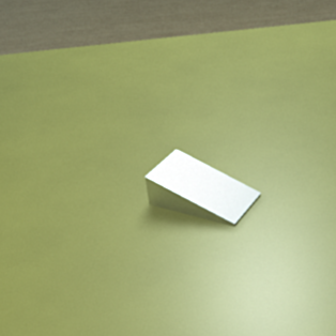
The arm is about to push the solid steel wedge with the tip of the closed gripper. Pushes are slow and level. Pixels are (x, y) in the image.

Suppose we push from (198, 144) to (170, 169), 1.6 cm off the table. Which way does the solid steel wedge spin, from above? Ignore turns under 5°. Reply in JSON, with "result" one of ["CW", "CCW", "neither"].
{"result": "CCW"}
